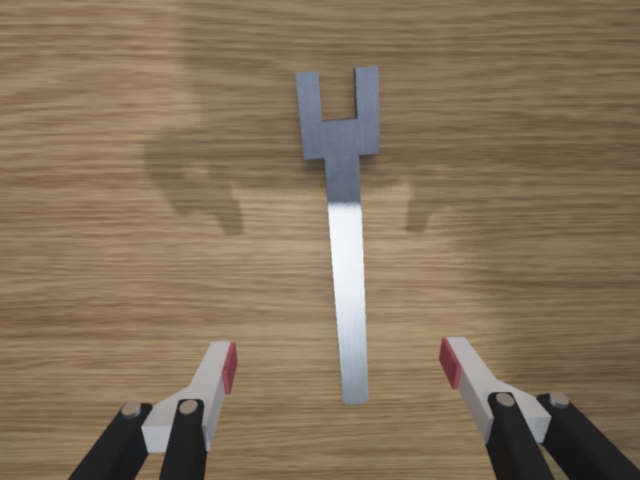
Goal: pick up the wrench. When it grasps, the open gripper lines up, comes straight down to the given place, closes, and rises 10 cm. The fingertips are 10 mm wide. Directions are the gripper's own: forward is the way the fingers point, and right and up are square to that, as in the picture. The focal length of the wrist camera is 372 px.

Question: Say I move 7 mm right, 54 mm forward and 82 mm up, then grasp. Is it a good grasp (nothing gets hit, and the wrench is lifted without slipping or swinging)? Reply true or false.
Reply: true
